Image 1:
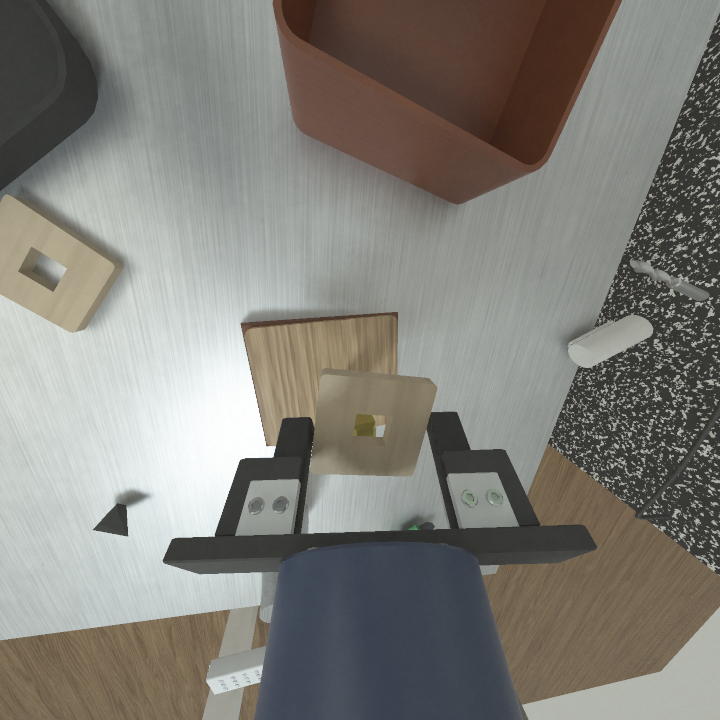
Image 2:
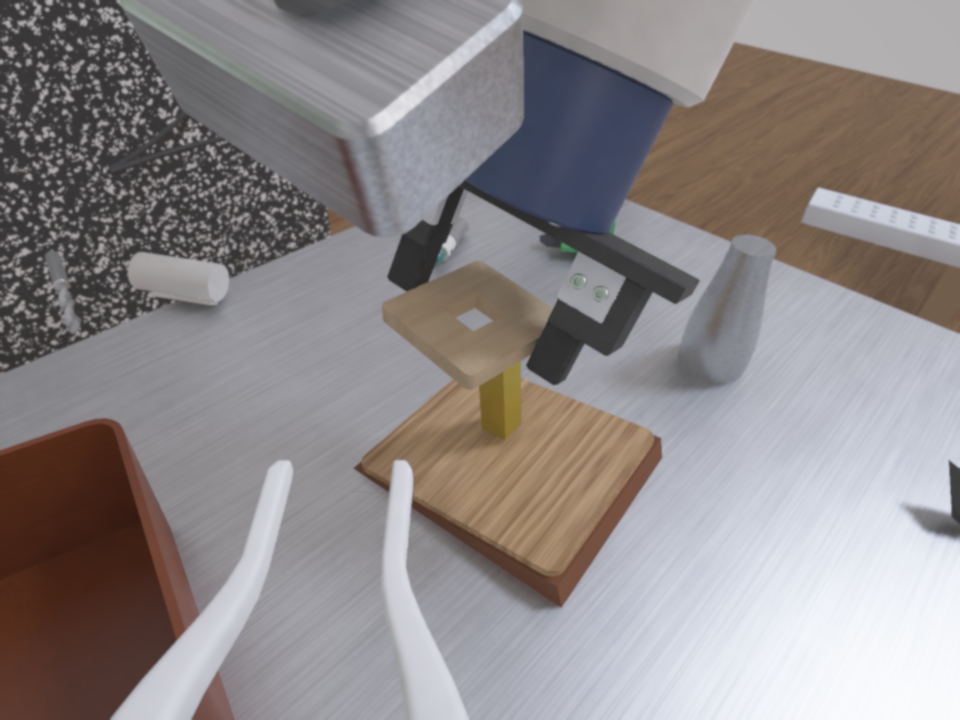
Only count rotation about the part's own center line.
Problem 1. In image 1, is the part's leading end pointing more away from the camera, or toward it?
away

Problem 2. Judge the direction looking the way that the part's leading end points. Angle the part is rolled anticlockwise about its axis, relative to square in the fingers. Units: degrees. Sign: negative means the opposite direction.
-11

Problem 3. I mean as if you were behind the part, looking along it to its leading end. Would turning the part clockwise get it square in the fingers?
no

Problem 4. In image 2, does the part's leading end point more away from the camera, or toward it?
away
